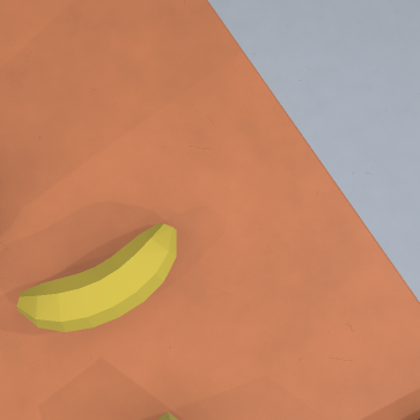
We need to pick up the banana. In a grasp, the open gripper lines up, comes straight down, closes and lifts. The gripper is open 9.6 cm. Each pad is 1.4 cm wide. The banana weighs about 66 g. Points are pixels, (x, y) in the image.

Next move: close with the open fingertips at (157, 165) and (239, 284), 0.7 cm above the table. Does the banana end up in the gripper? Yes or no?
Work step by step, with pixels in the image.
Way in: clear.
Between the pads: nothing. They close 0.8 cm to the side of it.
Answer: No
